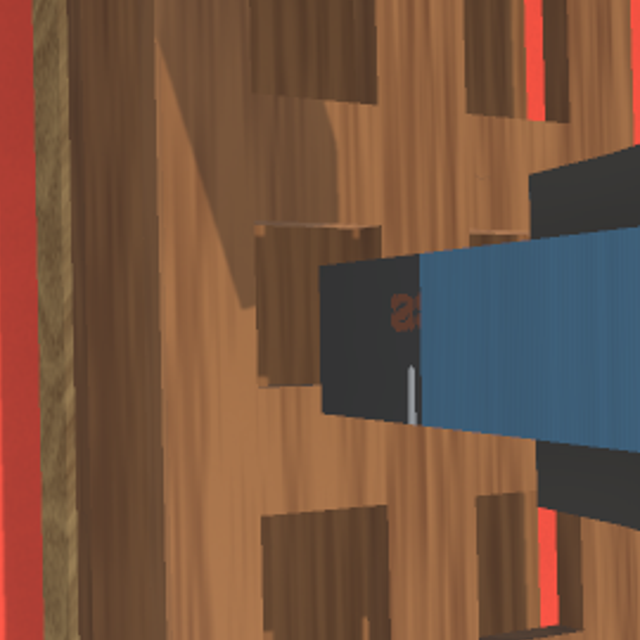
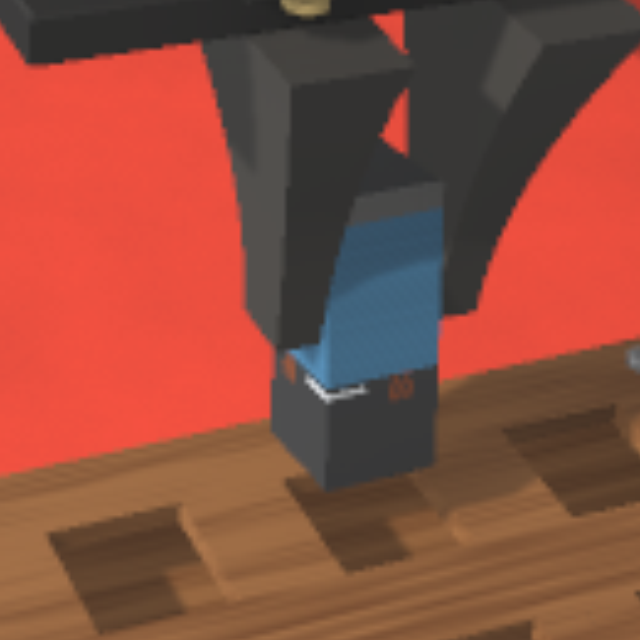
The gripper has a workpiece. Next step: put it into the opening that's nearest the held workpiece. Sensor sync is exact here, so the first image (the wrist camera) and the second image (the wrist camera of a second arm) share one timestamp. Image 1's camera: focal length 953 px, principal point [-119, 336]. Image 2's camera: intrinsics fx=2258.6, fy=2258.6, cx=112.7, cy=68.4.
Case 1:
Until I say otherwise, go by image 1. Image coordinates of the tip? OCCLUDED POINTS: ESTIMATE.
[382, 338]
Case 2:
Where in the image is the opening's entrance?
[321, 304]
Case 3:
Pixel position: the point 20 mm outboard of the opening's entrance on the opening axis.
[493, 292]
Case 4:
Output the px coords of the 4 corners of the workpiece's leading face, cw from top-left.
[320, 270], [441, 270], [443, 405], [322, 408]
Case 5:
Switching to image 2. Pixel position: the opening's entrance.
[377, 510]
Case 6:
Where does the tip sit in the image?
[352, 452]
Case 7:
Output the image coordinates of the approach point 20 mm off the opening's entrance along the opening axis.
[397, 382]
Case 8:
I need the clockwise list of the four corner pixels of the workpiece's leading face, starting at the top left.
[276, 437], [375, 414], [429, 467], [327, 492]
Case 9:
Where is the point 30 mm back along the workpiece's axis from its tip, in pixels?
[356, 228]
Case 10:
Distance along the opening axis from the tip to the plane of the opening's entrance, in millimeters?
9.2 mm
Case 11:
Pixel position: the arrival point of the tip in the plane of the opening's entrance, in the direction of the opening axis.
[344, 510]
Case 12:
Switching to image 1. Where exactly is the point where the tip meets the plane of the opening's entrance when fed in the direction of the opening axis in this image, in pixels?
[312, 340]
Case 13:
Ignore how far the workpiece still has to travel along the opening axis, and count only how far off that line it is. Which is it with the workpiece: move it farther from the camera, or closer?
Move it farther from the camera, 1.5 mm.
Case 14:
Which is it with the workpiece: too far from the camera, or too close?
Too close to the camera, 1.5 mm.
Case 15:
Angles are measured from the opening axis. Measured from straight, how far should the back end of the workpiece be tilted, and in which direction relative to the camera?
10°, away from the camera
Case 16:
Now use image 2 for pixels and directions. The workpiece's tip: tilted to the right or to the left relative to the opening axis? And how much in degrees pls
Right, 6°
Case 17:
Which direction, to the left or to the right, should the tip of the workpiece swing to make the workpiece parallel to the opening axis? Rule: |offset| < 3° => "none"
Left
